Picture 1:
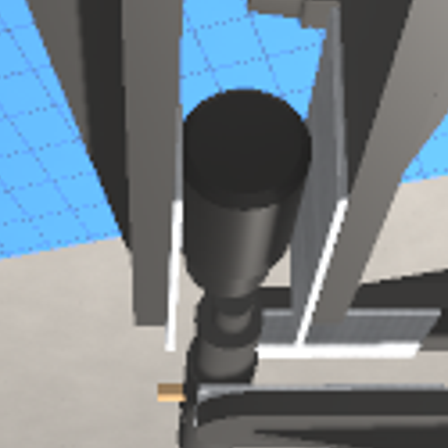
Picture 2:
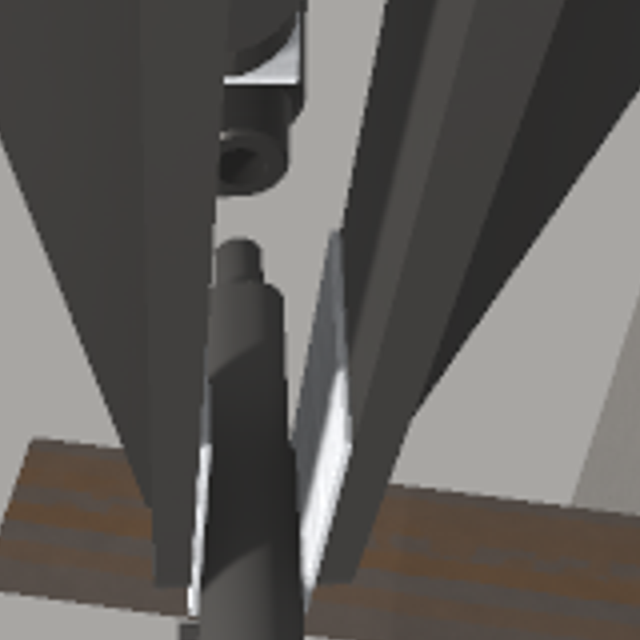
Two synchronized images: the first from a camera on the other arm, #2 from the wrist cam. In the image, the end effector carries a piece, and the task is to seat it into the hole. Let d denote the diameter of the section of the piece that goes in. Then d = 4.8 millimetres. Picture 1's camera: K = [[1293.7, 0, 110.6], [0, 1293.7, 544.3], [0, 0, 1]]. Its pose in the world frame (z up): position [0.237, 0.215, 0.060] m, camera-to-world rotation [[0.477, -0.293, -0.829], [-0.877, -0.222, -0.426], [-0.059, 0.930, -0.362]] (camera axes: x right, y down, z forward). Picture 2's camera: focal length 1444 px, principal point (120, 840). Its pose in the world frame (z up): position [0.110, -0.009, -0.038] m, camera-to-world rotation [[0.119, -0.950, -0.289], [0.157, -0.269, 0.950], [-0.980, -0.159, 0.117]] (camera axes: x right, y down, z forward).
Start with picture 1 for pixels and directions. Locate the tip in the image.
(233, 299)
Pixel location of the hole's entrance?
(227, 258)
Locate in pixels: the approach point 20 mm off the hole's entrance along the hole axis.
(217, 329)
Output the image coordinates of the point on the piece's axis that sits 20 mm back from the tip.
(223, 353)
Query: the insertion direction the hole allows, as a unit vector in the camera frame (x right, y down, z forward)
[-0.02, -0.23, -0.97]
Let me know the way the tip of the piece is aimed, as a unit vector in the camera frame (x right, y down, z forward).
[-0.02, -0.18, -0.98]
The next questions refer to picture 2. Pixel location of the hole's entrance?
(240, 167)
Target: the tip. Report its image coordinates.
(237, 252)
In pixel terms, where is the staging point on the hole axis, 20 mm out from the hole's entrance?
(234, 345)
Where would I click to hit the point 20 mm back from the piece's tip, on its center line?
(244, 438)
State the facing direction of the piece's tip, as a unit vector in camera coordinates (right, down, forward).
[-0.01, -0.97, 0.23]
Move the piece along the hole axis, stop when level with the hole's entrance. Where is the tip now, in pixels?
(240, 157)
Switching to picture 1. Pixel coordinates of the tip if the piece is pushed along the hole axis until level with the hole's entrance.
(240, 258)
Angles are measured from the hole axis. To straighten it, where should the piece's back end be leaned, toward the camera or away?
It should be leaned toward the camera.
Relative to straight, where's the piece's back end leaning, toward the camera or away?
It's leaning away from the camera.
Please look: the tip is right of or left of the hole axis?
Right
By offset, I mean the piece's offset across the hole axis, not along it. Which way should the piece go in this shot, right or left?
It should go left.
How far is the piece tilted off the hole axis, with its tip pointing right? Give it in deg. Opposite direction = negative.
0.5
